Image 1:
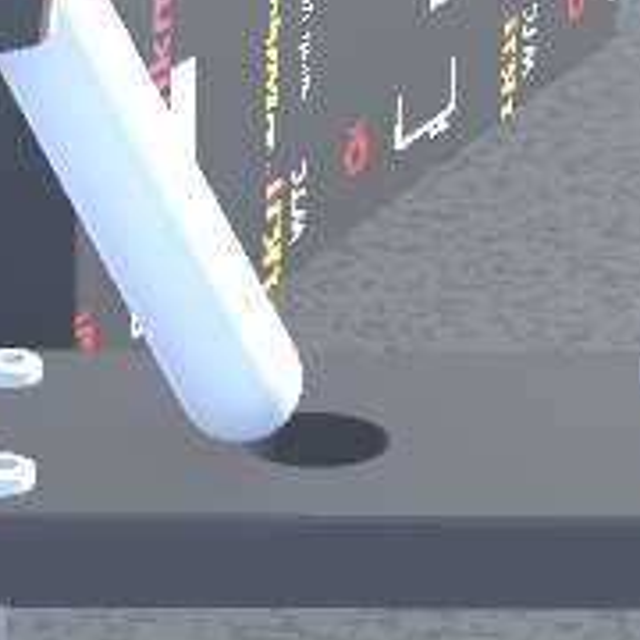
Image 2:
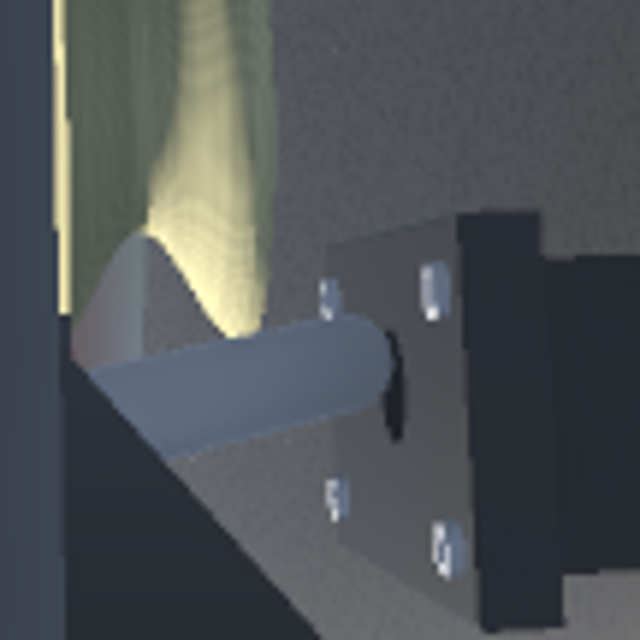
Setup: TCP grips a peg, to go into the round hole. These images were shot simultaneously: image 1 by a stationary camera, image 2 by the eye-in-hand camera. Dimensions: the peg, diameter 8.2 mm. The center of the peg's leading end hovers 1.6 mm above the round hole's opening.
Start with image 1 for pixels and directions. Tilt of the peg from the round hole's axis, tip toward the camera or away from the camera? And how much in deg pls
Toward, 8 degrees
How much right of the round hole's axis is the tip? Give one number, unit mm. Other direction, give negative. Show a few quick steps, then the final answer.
Tip at (267, 432), round hole at (314, 439)
Gap along the axis ≈ 1.6 mm
Pushed straight in, it lands at (267, 455)
Its miss has a component of 46.7 px left
Scale that way ≈ 15.31 px/mm
Offset = 46.7 / 15.31 = 3.1 mm
So: -3.1
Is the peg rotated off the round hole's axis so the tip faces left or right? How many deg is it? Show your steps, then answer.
Tip at (267, 432)
20 mm back along its center line: (122, 161)
If it were straight, that would be at (273, 135)
The difference has a component of 151.0 px left
At about 15.76 px/mm, that's 151.0 / 15.76 = 9.6 mm
Its back end leans asin(9.6 / 20) = 29° that way, so its tip points right
So: Right, 29 degrees
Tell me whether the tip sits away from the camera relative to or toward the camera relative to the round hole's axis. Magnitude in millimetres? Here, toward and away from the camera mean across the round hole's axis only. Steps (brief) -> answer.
Image 1: tip at (267, 432), round hole at (314, 439)
Image 2: tip at (379, 354), round hole at (392, 386)
Let g be the gap along the axis, d the offset away from image 1's camera, and s the offset to the right in image 1
s ≈ -3.0 mm
In image 1 it looks 0.4 mm out along the axis: 0.93 g + 0.36 d = 0.4
In image 2 it looks -2.7 mm across the axis (down is positive): 1.0 d - 0.08 s = -2.7
Solving: g = 1.6 mm, d = -2.9 mm
So: Toward, 2.9 mm
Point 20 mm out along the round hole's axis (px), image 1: (320, 146)
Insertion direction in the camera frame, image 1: [0.00, 0.91, 0.42]
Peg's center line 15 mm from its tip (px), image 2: (238, 388)
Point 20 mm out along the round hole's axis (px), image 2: (160, 398)
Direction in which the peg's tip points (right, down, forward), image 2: [0.80, -0.13, 0.58]
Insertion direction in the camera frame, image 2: [0.99, -0.04, 0.12]
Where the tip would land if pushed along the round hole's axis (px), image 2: (398, 353)
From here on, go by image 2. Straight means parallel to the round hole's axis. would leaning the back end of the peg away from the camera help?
yes
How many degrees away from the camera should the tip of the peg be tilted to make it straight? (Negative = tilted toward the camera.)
-28°
